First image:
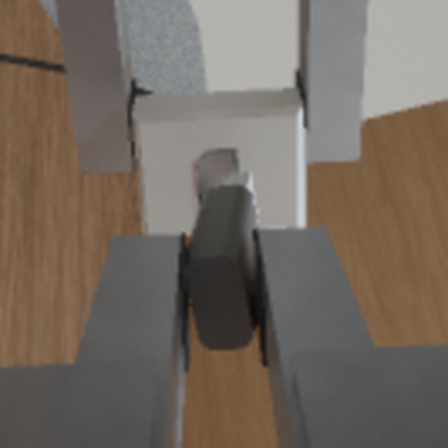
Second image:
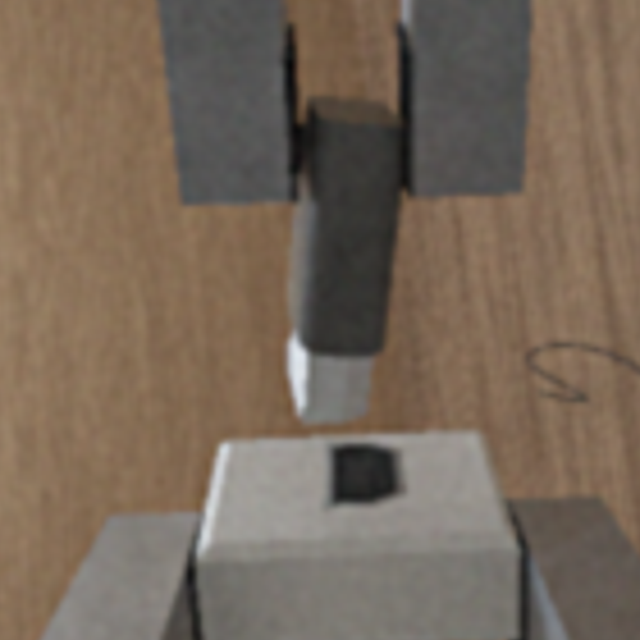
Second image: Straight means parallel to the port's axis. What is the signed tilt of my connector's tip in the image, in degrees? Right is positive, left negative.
-7°
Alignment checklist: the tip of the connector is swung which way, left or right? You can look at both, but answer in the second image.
left
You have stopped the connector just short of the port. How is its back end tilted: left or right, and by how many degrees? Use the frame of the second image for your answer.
Right, 7°
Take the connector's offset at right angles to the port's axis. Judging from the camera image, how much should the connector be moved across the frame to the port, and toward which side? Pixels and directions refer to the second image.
4.8 mm toward the right
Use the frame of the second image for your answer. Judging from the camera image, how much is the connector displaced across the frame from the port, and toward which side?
4.8 mm toward the left
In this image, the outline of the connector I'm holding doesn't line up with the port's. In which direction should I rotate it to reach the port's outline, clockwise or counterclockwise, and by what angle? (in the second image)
Clockwise, 7°.
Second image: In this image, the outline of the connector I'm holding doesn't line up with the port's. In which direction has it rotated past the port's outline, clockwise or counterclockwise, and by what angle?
Counterclockwise, 7°.
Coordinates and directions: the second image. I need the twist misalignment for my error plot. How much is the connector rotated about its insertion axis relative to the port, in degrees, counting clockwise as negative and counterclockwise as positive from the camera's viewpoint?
7°
